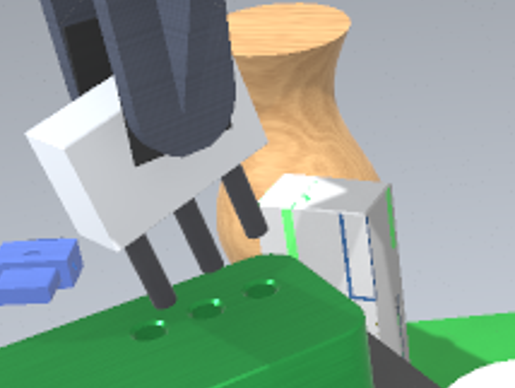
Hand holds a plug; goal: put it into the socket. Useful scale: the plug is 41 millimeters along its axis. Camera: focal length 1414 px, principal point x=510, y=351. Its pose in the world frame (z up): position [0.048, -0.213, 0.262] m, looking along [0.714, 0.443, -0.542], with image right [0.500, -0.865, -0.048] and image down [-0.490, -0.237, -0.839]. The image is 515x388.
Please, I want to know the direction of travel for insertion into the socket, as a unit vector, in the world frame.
[0.00, 0.00, -1.00]

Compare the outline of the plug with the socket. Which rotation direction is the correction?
Clockwise

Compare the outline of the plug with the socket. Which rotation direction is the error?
Counterclockwise

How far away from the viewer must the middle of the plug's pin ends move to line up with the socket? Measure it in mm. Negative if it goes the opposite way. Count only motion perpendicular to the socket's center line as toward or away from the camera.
-4.8

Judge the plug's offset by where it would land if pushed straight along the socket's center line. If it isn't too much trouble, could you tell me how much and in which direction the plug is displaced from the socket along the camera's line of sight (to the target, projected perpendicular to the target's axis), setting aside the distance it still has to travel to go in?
4.8 mm away from the camera

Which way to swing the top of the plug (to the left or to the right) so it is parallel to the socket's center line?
Right

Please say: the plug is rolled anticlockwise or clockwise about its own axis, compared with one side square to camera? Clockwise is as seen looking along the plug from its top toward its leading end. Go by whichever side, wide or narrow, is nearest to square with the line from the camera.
Anticlockwise

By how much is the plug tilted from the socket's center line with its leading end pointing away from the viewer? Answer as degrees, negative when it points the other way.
4

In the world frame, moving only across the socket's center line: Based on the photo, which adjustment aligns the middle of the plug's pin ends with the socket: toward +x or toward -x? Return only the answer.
-x

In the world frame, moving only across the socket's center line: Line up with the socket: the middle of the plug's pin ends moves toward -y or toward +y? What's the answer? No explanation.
-y

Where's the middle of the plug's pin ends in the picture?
x=212, y=266

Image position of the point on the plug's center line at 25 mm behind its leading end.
x=162, y=160

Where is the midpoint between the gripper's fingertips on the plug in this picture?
x=162, y=138

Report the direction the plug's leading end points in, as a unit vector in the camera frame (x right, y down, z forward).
[0.24, 0.74, 0.63]

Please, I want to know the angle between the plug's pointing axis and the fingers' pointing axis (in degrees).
13°

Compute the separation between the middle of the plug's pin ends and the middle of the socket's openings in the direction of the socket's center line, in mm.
6.5 mm

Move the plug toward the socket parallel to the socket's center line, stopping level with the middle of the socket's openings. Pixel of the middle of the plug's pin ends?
x=217, y=294

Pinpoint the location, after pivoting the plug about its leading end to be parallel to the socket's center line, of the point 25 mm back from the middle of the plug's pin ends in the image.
x=190, y=149
